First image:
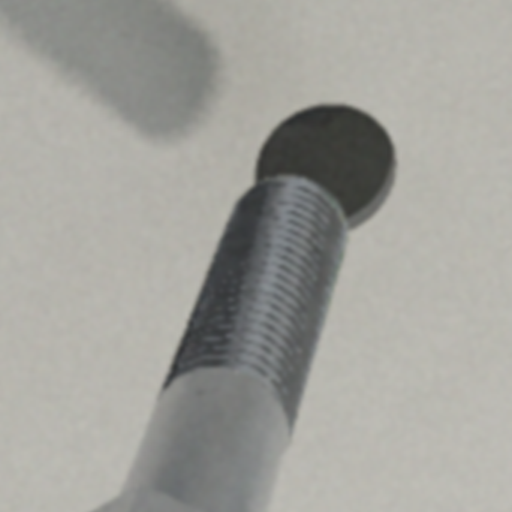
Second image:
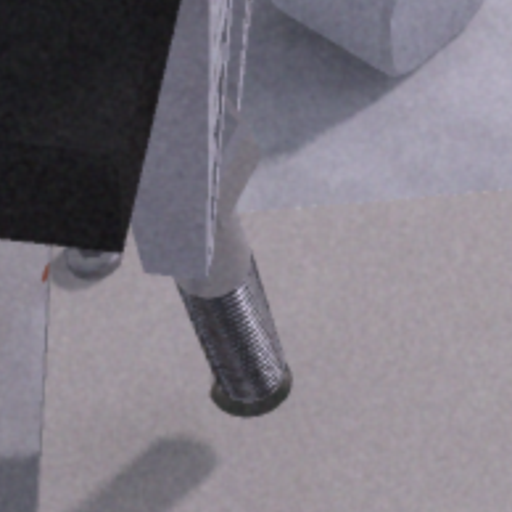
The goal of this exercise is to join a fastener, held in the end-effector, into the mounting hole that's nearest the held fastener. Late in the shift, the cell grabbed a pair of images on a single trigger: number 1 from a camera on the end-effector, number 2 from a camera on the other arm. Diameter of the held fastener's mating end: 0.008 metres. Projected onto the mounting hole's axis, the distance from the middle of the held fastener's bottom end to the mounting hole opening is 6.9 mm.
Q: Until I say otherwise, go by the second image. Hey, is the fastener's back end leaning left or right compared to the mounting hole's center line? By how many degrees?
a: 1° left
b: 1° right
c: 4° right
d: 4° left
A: d
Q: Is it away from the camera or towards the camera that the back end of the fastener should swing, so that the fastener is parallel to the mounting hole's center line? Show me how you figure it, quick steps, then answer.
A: Tip at x=250, y=368
20 mm back along its center line: x=222, y=292
If it were straight, that would be at x=230, y=249
The difference has a component of 36.5 px towards the camera
At about 7.76 px/mm, that's 36.5 / 7.76 = 4.7 mm
Its back end leans asin(4.7 / 20) = 14° that way, so its tip points away from the camera
Answer: Away
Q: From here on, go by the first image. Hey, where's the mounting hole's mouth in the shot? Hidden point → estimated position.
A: x=325, y=171
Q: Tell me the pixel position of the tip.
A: x=288, y=231
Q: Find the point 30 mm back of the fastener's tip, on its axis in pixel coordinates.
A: x=211, y=454
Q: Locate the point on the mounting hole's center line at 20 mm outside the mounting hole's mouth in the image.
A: x=366, y=306
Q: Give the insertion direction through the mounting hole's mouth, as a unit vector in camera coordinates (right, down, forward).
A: [0.00, -0.59, 0.81]
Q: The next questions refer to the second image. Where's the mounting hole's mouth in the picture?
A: x=250, y=382
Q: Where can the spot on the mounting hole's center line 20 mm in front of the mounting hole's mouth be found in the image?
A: x=230, y=268
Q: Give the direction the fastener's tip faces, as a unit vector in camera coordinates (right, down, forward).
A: [0.07, 0.45, 0.89]
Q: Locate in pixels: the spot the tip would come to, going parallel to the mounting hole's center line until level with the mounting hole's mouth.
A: x=256, y=406
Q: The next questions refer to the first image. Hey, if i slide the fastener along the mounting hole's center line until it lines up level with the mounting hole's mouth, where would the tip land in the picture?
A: x=276, y=187
